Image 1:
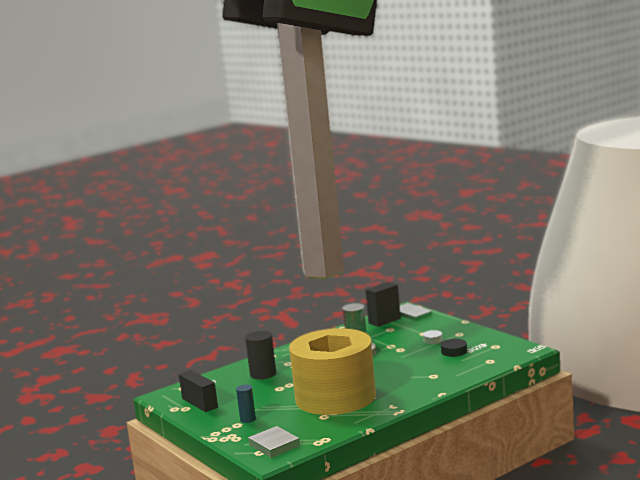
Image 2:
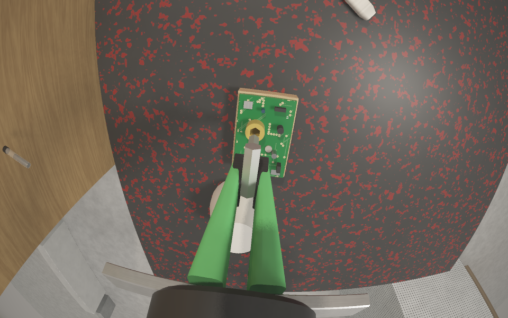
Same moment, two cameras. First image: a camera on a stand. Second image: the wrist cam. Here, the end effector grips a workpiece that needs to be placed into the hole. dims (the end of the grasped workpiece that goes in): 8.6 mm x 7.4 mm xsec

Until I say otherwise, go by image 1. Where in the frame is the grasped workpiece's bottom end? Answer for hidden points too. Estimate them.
[323, 273]
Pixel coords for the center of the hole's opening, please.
[330, 343]
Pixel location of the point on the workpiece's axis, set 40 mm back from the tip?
[302, 61]
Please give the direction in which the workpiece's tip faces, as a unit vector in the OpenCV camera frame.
[0.10, 0.96, 0.27]
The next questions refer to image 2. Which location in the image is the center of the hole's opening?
[254, 132]
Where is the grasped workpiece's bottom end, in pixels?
[253, 139]
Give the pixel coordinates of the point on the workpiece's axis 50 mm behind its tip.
[249, 171]
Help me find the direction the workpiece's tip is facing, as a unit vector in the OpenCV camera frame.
[0.05, -0.45, 0.89]
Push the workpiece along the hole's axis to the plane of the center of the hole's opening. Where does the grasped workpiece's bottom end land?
[254, 132]
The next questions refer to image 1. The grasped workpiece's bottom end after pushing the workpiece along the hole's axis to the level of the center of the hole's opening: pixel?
[330, 343]
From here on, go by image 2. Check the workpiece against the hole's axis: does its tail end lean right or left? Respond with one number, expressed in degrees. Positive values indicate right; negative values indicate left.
0.0
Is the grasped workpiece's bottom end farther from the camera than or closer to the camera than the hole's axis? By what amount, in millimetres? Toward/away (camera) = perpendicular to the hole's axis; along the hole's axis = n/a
0 mm
